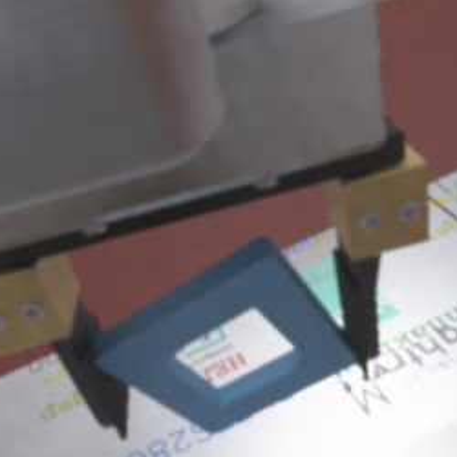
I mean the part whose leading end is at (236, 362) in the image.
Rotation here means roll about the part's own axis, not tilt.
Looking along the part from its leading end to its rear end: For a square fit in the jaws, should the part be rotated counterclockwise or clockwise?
Clockwise
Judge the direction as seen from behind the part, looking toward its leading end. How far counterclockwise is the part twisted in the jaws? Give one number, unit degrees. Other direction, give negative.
-21
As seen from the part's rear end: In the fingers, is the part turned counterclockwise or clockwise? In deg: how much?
21° clockwise
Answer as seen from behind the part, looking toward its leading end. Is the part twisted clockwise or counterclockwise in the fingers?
Clockwise
